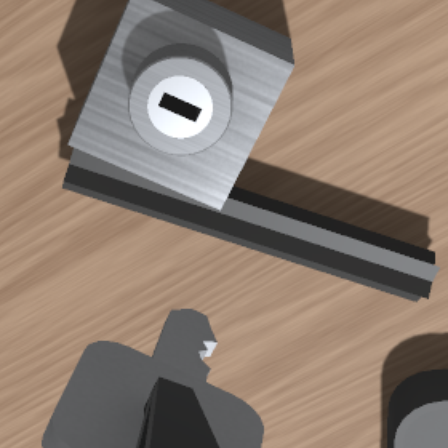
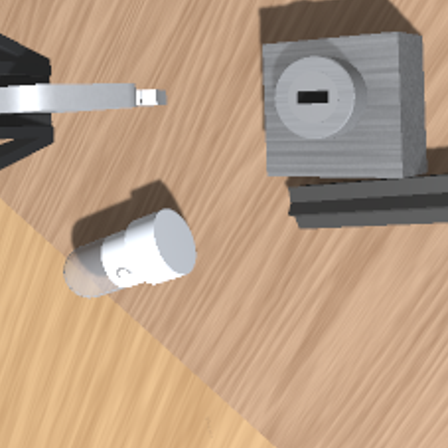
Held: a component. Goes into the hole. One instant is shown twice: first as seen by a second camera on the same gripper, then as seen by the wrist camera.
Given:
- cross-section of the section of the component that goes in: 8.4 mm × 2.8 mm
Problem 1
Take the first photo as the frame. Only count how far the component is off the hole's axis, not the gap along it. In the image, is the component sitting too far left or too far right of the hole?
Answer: Right

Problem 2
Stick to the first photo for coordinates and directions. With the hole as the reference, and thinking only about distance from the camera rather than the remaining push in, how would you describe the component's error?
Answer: Further from the camera than the target

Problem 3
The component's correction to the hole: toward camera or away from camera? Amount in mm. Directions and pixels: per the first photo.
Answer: Toward camera, 2.7 mm.

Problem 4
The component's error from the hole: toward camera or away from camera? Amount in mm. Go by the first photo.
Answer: Away from camera, 2.7 mm.

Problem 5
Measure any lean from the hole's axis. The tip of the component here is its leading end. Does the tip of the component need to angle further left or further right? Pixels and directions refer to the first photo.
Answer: Further left

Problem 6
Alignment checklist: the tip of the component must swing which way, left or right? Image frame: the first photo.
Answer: left
